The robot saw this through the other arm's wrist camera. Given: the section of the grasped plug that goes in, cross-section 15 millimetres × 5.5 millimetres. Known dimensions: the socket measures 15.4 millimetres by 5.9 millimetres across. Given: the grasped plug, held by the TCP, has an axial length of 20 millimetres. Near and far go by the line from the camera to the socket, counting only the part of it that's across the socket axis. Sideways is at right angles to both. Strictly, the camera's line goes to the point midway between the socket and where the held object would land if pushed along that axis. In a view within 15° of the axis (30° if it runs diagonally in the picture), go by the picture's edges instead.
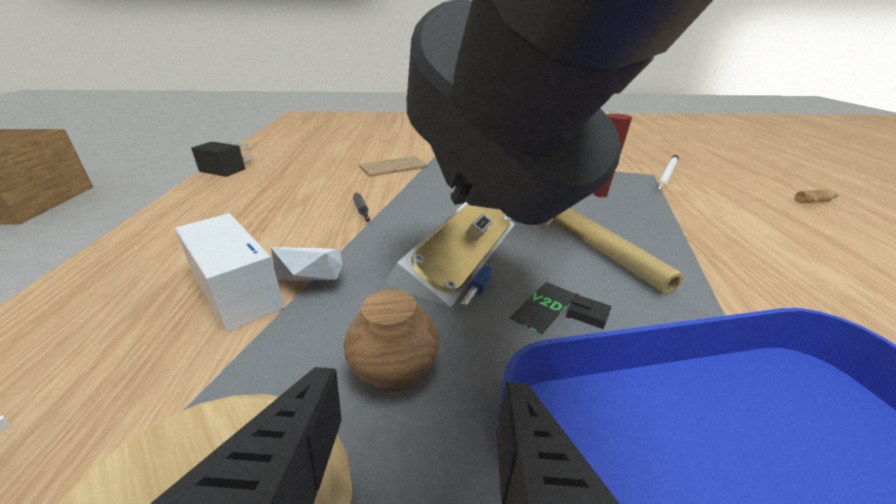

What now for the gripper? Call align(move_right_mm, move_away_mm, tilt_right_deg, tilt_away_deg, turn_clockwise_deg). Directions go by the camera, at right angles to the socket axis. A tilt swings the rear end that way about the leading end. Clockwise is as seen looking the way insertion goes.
align(20.0, -3.4, 9, 14, -30)

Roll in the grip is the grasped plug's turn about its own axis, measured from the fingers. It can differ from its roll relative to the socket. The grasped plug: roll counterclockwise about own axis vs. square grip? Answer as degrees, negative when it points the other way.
-28
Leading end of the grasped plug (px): [462, 200]
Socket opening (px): [482, 222]
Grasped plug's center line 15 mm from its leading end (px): [468, 184]
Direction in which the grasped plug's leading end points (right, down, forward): [-0.22, 0.56, 0.80]
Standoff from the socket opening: 3 mm
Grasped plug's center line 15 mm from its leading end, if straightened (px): [473, 183]
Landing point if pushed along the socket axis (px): [460, 203]
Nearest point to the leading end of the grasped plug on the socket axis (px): [484, 219]
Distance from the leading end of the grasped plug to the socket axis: 20 mm
